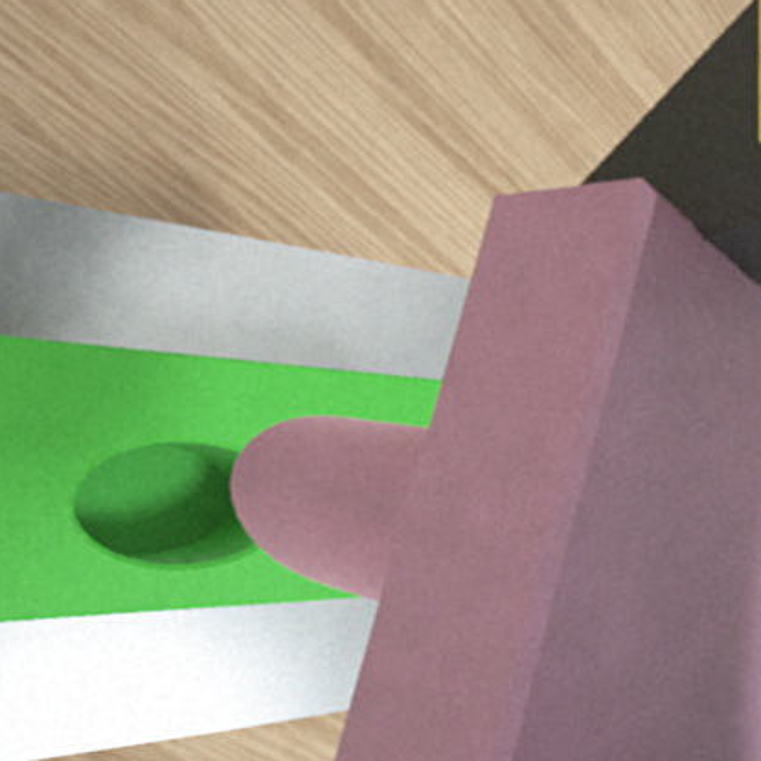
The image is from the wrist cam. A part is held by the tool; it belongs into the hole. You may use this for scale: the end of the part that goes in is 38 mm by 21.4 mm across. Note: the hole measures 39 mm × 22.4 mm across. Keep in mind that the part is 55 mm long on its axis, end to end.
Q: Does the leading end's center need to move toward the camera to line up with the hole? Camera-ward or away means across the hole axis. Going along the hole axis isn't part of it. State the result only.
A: No
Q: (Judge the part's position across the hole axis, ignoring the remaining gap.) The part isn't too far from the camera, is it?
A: No, it isn't.
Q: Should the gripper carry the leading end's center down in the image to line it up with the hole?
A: Yes
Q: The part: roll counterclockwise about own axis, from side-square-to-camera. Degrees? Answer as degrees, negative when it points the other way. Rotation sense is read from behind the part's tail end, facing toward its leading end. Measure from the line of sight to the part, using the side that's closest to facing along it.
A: -4
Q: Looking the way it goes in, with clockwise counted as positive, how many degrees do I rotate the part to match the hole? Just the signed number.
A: -14
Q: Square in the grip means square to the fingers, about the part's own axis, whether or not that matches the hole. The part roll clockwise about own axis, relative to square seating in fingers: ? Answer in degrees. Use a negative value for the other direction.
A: 14
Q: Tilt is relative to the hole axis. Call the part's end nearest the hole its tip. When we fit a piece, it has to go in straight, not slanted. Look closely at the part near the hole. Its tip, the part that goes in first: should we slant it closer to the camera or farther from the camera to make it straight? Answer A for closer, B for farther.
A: B
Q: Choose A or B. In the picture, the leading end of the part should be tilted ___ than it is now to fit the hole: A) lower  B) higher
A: A
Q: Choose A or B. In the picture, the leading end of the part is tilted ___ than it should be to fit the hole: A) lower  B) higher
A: B
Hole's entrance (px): (187, 503)
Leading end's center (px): (356, 505)
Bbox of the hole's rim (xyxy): [76, 442, 284, 564]
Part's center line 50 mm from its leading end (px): (691, 581)
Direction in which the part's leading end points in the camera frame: [-0.72, -0.09, 0.69]
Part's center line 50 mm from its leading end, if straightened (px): (649, 528)
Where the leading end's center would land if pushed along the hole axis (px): (175, 492)
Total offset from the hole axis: 3.0 mm
